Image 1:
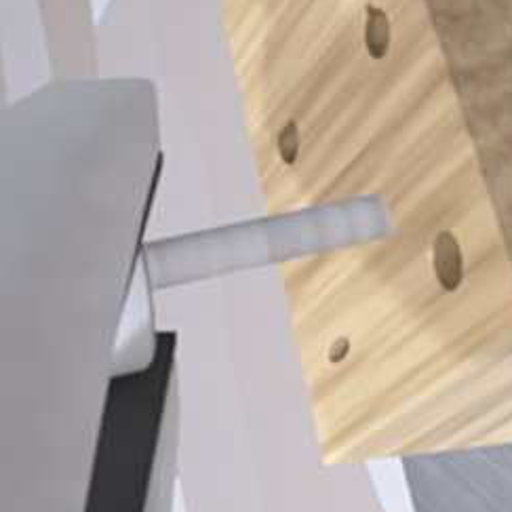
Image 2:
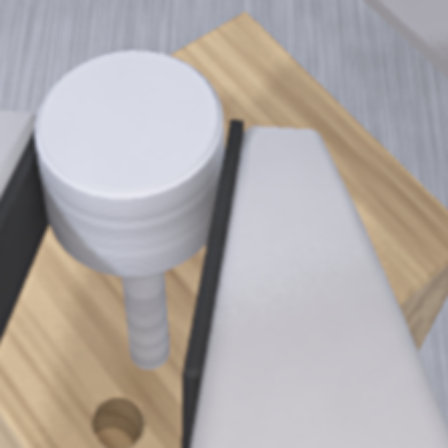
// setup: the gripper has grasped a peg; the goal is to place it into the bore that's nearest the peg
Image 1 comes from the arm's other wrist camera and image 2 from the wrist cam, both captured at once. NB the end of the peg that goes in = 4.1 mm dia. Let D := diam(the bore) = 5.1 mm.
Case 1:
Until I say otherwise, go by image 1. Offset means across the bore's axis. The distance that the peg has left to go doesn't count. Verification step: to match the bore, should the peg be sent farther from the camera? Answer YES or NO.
NO
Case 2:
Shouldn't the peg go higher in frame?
No
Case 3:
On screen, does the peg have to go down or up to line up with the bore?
Down
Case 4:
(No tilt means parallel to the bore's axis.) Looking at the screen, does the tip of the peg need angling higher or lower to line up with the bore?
Lower
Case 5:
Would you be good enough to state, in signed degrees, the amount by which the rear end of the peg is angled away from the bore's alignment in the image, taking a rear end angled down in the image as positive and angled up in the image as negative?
+8°
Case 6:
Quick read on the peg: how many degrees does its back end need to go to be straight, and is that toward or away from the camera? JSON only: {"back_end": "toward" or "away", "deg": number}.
{"back_end": "toward", "deg": 7}
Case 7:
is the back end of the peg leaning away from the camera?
yes
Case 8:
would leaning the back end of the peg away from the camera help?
no
